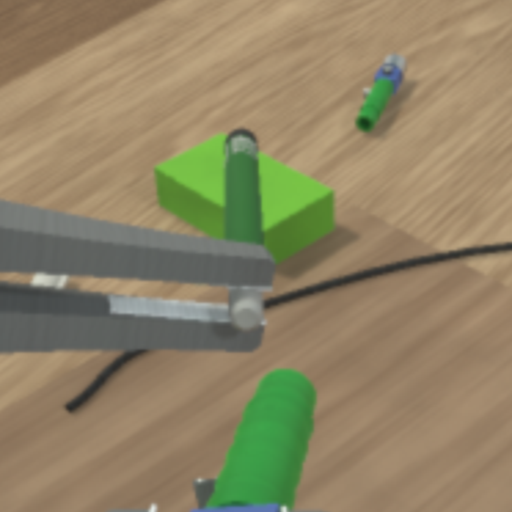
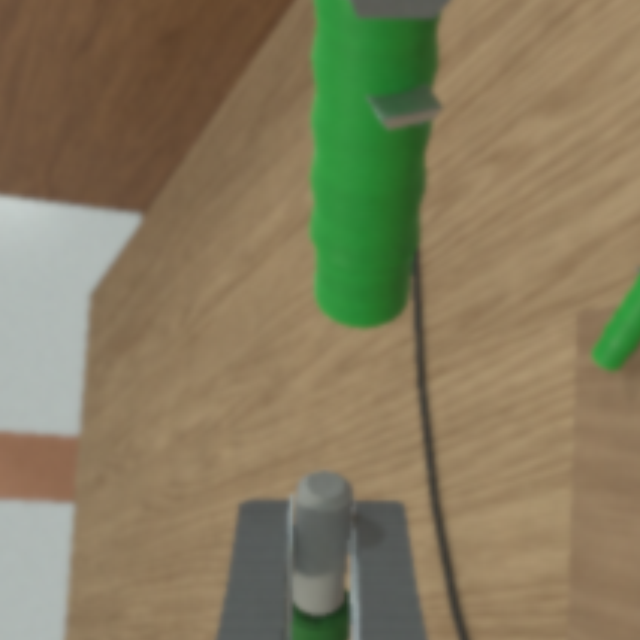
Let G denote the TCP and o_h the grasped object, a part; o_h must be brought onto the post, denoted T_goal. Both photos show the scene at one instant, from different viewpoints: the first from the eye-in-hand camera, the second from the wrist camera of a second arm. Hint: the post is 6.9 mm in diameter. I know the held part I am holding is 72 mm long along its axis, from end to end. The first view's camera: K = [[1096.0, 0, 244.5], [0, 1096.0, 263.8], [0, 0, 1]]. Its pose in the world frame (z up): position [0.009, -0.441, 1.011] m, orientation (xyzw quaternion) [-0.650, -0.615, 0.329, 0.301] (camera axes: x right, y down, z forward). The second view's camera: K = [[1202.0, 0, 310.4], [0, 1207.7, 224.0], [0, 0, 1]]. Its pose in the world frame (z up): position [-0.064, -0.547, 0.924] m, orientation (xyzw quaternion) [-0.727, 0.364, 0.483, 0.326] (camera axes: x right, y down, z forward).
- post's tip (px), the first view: (246, 318)
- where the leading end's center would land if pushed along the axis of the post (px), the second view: (349, 442)
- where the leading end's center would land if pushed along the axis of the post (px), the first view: (281, 336)
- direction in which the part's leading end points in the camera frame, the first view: [0.18, -0.34, 0.92]
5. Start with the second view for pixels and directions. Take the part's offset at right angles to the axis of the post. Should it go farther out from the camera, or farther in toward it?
Farther in toward the camera, 7.7 mm.
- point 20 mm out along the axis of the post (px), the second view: (335, 351)
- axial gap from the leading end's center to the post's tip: 22.7 mm
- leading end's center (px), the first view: (286, 395)
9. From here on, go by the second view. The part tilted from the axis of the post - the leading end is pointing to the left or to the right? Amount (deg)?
1 degree right
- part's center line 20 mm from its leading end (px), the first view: (268, 450)
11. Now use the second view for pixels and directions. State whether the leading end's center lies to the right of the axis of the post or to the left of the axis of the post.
right
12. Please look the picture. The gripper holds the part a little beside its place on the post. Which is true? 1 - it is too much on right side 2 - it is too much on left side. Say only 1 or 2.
1
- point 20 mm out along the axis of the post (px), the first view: (248, 368)
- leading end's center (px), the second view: (361, 294)
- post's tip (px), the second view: (325, 484)
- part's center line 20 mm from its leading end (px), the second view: (369, 162)
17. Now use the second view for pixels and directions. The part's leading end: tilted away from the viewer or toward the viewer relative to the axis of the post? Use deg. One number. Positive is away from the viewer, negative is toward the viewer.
12
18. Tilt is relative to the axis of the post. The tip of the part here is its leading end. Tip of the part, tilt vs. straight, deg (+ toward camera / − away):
-12°
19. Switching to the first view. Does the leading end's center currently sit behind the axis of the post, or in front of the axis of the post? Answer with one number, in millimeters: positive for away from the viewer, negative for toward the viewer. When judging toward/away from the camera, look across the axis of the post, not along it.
4.5
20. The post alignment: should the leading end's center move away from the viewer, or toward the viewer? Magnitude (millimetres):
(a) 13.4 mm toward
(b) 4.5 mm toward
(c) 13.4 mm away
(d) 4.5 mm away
b
